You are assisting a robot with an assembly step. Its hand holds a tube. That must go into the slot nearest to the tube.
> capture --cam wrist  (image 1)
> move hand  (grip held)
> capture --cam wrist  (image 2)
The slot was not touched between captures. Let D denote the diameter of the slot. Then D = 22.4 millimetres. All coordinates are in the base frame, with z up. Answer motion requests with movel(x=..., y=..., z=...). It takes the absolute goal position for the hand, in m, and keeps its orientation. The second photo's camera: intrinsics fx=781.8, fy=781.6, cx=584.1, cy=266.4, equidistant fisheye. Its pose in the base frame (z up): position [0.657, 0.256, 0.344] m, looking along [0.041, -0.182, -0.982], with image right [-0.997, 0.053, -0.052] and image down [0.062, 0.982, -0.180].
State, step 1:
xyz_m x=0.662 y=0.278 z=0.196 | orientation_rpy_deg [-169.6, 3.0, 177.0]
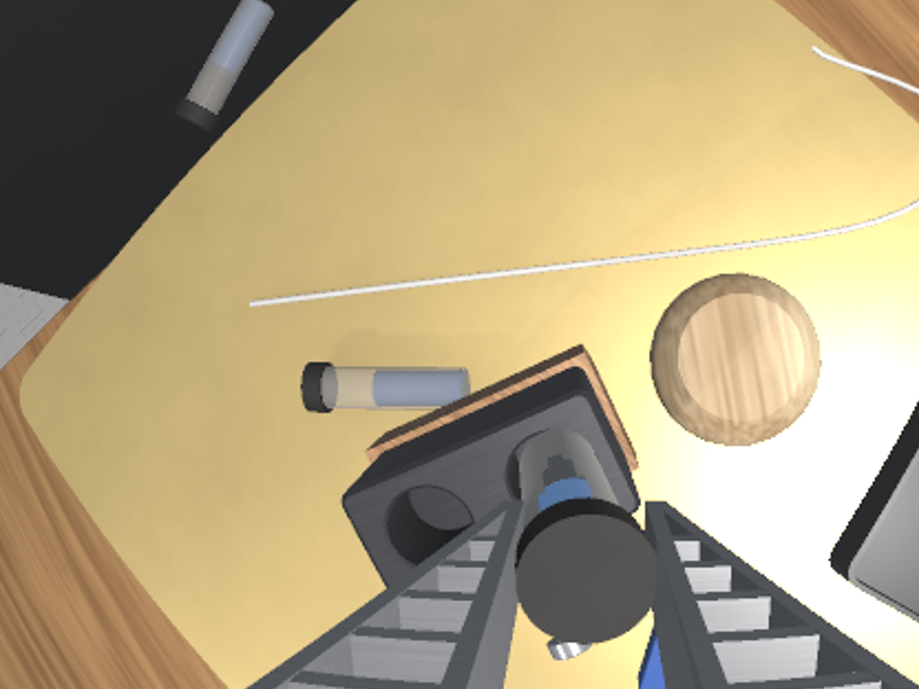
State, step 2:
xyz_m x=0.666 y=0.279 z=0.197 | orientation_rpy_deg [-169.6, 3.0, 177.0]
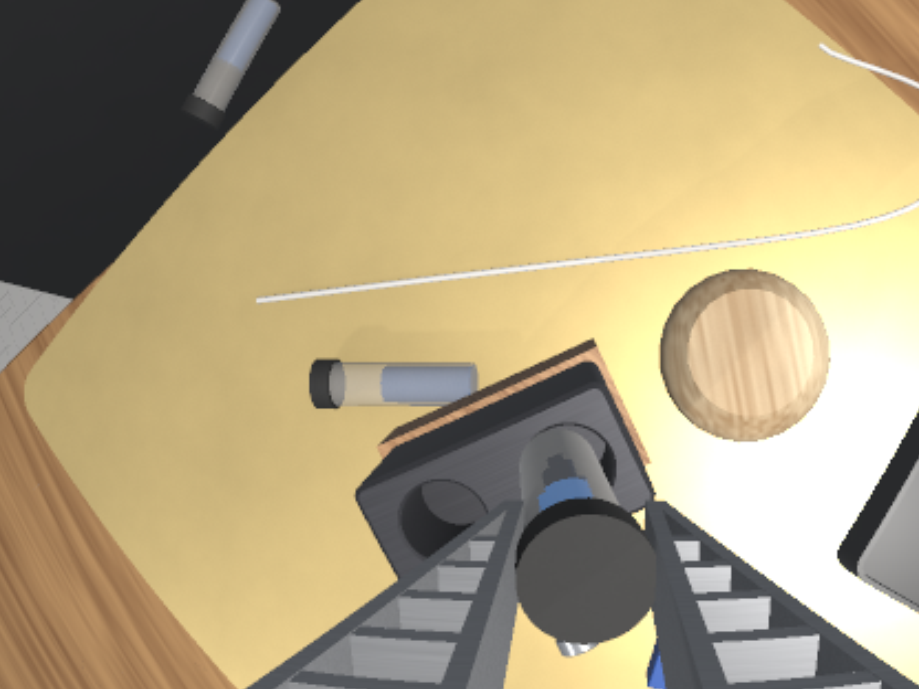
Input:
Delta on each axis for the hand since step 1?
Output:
x=0.004 y=0.001 z=0.001
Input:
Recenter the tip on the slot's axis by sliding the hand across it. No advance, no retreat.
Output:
movel(x=0.664, y=0.281, z=0.196)
